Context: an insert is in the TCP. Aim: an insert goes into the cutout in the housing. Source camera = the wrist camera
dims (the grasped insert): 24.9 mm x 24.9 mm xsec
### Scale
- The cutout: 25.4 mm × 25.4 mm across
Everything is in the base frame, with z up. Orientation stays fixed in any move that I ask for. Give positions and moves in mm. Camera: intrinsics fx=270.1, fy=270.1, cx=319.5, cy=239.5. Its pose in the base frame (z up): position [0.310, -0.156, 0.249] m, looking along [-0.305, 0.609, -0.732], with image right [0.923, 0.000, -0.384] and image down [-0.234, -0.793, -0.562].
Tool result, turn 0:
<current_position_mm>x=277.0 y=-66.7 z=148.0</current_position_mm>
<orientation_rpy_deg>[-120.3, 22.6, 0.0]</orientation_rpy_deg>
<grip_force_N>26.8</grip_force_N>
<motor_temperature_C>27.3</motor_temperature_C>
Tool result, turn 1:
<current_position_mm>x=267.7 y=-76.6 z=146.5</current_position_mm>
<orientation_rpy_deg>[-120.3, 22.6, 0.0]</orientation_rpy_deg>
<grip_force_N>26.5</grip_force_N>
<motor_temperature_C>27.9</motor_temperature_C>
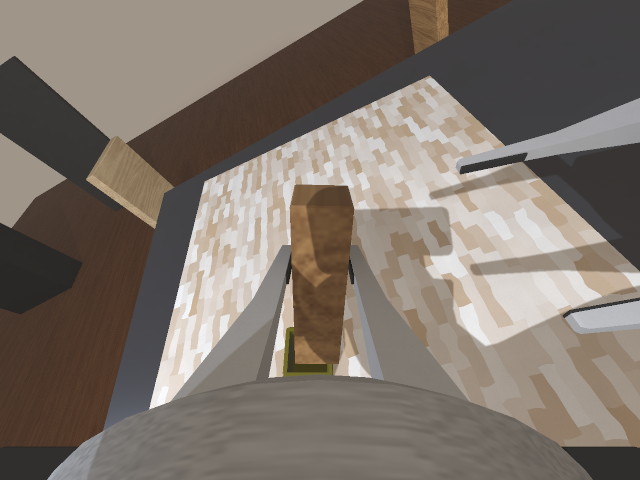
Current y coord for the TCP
-76.6
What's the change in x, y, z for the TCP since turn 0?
x=-9.3 y=-9.9 z=-1.5
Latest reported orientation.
[-120.3, 22.6, 0.0]
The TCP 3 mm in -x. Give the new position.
x=264.7 y=-76.6 z=146.5
